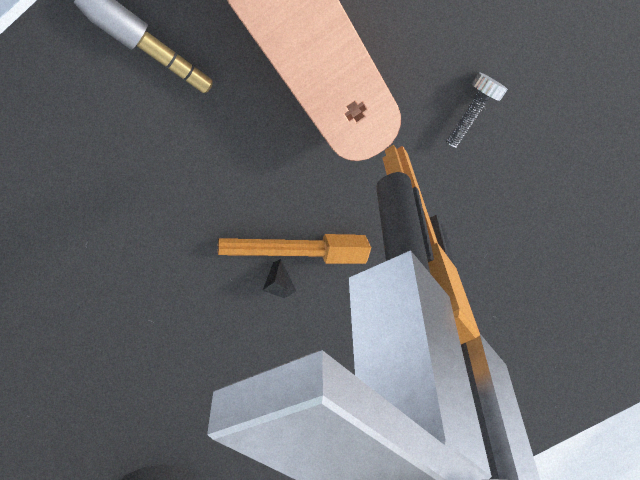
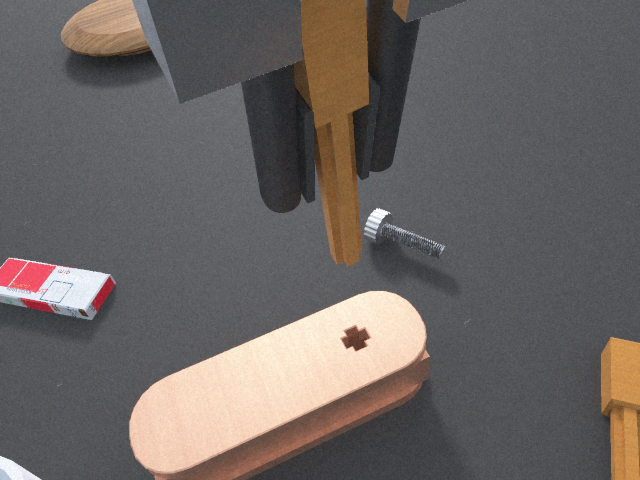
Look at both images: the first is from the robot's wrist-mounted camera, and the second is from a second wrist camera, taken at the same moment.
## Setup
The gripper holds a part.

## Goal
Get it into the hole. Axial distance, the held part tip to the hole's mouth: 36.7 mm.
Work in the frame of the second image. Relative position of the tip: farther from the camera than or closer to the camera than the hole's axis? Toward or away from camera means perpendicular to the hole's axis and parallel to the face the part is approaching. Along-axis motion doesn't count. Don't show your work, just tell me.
farther
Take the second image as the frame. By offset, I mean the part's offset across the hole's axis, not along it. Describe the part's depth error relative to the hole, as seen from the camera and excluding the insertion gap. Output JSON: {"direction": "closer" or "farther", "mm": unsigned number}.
{"direction": "farther", "mm": 3.3}
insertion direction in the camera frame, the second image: [0.11, 0.67, 0.73]
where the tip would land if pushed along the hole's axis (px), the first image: (364, 110)
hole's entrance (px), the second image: (355, 338)
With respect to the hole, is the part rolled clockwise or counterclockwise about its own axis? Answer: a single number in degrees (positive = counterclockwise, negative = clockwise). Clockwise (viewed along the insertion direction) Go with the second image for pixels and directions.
3.6
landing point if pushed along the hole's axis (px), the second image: (355, 328)
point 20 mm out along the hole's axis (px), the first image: (370, 135)
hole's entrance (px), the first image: (355, 112)
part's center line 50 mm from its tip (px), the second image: (329, 114)
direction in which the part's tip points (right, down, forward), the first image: [-0.04, -0.64, 0.77]
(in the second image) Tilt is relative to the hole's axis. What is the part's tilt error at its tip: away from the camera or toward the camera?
The tip is off by 9.9° away from the camera.
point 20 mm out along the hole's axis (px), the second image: (351, 300)
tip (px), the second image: (346, 253)
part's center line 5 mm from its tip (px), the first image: (397, 163)
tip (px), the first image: (394, 155)
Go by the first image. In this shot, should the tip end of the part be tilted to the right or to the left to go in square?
It should be tilted to the left.
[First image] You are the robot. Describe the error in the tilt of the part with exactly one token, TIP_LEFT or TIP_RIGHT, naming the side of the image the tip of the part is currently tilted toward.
TIP_RIGHT
